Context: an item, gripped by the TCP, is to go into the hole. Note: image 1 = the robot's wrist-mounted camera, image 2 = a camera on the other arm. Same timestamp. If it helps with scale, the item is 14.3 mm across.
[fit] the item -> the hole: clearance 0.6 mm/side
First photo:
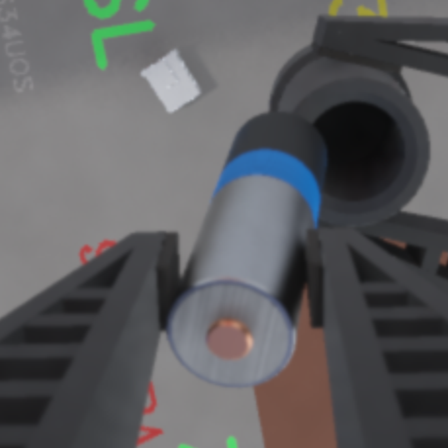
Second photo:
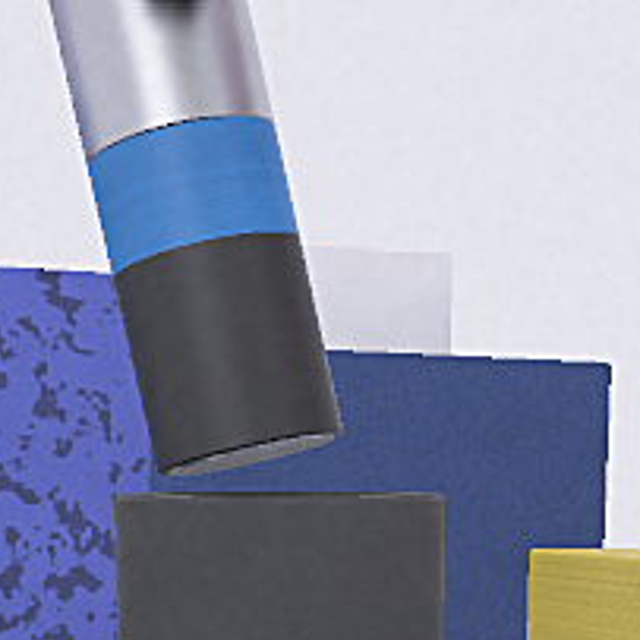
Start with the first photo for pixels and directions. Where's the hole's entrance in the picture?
(355, 154)
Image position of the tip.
(279, 155)
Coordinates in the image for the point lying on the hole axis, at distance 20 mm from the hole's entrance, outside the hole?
(366, 184)
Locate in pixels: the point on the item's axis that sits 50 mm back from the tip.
(229, 336)
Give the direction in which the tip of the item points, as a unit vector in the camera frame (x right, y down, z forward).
[0.12, -0.50, 0.86]
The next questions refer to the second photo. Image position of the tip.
(251, 457)
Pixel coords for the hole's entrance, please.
(279, 493)
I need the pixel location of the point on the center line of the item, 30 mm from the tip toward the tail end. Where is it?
(160, 55)
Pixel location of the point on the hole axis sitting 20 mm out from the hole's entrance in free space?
(278, 193)
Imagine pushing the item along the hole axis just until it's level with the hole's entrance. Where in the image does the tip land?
(252, 491)
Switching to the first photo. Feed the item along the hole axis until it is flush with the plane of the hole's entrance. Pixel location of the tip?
(279, 152)
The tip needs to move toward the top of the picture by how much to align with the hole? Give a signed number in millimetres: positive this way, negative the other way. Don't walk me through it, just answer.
-0.3
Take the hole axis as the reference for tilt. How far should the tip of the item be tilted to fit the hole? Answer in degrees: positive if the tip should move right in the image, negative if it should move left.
-7°
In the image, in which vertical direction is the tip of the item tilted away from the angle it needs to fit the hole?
Up
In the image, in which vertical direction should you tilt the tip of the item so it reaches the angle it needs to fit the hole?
Down
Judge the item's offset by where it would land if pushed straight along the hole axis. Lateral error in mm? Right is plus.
-11.4 mm
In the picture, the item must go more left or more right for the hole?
More right
